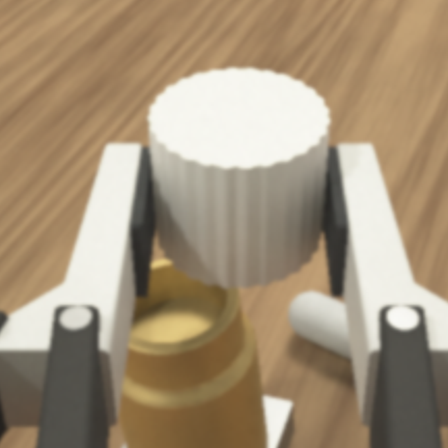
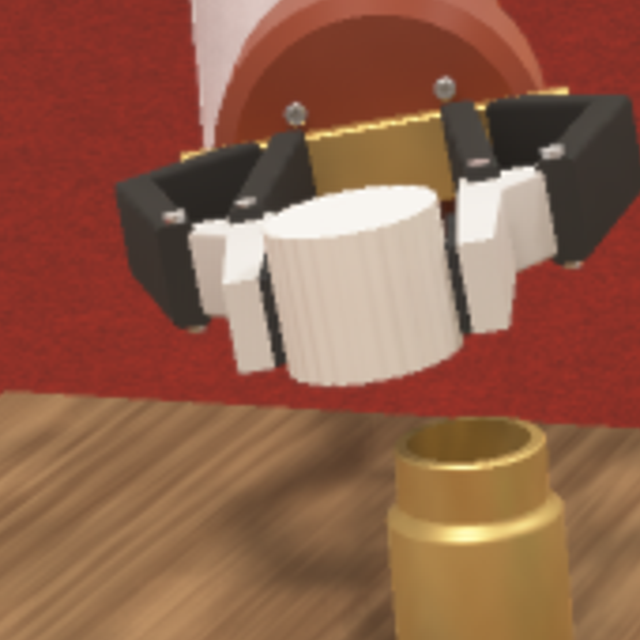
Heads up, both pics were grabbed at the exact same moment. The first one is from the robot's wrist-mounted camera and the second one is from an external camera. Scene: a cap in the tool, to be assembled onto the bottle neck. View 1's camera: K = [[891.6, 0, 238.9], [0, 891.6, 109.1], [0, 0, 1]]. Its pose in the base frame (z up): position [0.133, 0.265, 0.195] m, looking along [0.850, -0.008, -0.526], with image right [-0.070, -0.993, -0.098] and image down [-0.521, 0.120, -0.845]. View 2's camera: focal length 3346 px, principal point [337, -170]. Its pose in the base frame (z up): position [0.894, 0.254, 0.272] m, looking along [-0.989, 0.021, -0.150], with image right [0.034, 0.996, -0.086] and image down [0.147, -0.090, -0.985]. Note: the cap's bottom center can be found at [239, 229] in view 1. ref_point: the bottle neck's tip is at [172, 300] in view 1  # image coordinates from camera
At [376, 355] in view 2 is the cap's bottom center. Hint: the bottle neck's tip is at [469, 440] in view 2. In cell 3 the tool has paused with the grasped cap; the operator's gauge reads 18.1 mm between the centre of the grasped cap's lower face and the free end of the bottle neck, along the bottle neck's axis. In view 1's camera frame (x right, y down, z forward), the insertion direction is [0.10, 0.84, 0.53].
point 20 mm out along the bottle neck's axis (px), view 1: [158, 229]
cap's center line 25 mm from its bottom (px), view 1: [239, 129]
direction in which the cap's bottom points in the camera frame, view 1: [0.00, 0.84, 0.54]
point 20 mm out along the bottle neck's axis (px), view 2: [460, 339]
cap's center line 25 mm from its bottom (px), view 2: [352, 229]
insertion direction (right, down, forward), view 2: [0.09, 0.99, 0.15]
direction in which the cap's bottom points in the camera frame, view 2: [0.18, 0.98, 0.12]
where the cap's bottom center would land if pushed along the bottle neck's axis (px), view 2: [384, 446]
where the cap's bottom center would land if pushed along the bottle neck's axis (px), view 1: [247, 294]

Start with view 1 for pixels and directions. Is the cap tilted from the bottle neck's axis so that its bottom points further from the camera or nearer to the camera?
further

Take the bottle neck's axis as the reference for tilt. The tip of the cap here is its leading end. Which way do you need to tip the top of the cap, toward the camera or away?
away

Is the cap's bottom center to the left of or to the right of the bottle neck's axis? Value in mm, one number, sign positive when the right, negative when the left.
16.2

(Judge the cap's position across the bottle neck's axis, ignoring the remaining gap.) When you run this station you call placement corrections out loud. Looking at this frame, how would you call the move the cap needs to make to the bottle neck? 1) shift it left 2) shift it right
1

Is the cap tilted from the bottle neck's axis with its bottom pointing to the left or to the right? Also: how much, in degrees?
left, 5°

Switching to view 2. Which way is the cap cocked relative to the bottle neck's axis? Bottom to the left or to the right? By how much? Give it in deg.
right, 6°

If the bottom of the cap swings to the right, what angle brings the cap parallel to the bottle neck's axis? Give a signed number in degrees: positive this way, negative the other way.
-6
